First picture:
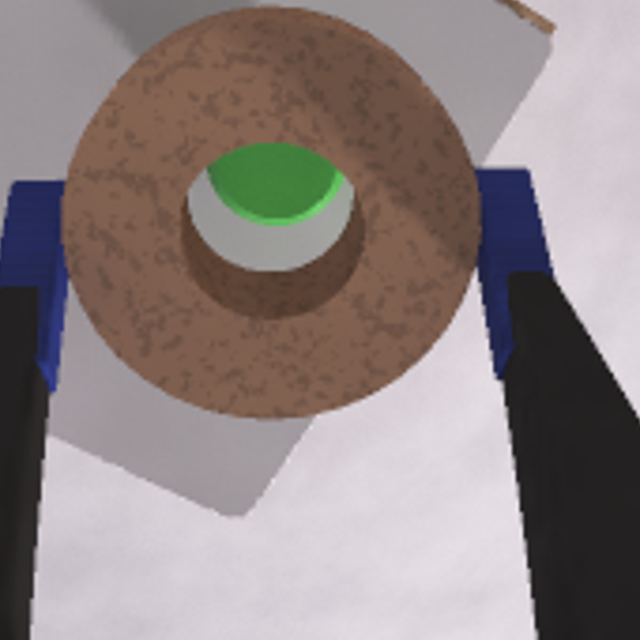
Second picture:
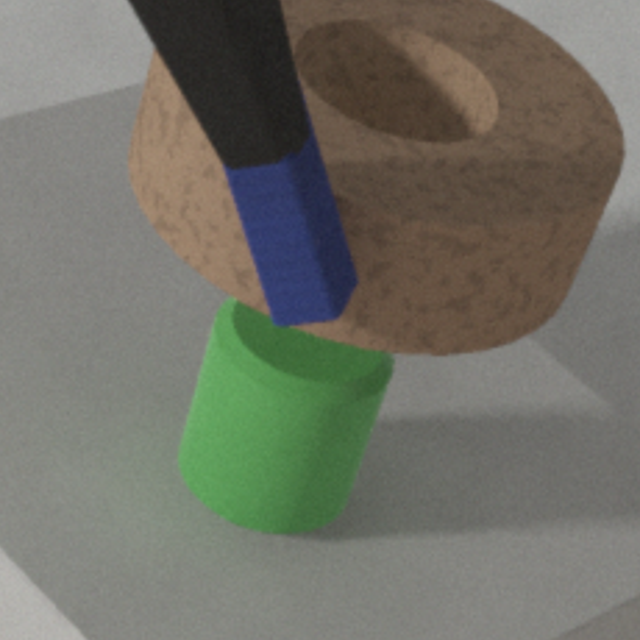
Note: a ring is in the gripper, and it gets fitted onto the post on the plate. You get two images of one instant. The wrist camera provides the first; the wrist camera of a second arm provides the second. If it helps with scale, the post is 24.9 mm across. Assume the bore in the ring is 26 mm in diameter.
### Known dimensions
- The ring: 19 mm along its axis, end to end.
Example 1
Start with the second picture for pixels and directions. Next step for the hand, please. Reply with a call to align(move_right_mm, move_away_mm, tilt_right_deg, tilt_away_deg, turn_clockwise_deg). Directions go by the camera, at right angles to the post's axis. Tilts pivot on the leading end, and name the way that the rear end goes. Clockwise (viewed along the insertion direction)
align(-0.7, -1.5, -1, -1, 0)
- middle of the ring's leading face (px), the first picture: x=270, y=194
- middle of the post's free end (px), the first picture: x=277, y=162
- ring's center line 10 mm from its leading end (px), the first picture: x=271, y=213
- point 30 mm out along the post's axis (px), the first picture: x=282, y=220
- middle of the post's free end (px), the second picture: x=308, y=331
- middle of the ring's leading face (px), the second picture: x=353, y=207
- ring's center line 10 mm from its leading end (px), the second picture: x=375, y=141
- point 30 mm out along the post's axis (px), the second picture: x=368, y=140
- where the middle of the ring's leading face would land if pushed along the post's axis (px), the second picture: x=315, y=326
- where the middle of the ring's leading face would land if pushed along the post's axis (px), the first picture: x=268, y=160
